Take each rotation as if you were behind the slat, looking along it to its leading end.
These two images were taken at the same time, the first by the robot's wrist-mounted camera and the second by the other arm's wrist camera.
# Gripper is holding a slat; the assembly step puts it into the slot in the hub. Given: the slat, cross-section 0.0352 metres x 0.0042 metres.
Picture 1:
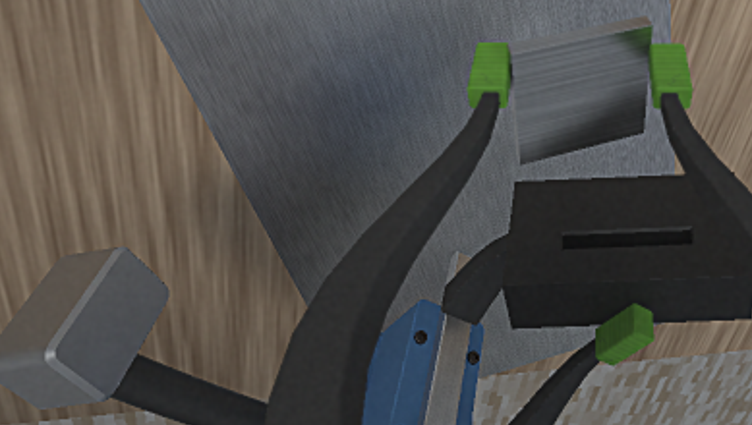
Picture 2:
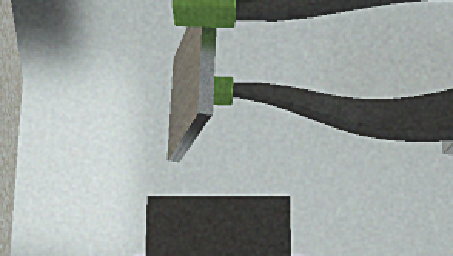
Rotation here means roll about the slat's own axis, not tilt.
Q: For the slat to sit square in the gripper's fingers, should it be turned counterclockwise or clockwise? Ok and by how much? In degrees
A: Clockwise, 19.3 degrees
